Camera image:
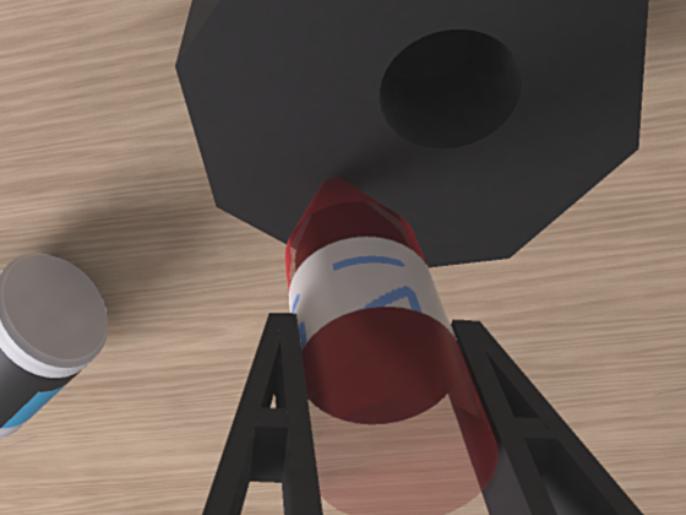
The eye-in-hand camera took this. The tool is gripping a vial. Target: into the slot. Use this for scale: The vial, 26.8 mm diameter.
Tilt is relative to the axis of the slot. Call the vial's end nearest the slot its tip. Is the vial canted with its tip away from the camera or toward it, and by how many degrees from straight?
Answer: Tip away from the camera, 2.8°
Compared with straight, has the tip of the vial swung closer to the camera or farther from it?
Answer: farther
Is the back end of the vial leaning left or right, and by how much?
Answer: Right, 4.7°
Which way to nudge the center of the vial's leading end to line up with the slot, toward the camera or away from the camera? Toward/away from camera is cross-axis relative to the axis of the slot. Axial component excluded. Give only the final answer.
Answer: Toward
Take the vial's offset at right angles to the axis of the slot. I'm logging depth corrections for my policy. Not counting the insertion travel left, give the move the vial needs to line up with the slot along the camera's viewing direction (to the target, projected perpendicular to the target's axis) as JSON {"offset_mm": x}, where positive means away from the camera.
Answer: {"offset_mm": -18.1}
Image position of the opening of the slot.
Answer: (449, 91)
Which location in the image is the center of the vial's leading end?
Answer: (334, 189)
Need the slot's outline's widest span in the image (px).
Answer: 144 px
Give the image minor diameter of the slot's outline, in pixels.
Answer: 116 px
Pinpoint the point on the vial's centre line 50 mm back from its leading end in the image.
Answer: (375, 355)
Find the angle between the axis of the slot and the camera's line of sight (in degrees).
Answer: 32.5°
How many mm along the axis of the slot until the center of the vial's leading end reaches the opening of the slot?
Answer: 1.6 mm
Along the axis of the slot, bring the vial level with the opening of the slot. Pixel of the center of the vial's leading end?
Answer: (333, 185)
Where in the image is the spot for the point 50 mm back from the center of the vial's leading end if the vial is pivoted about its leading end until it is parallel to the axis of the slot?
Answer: (354, 369)
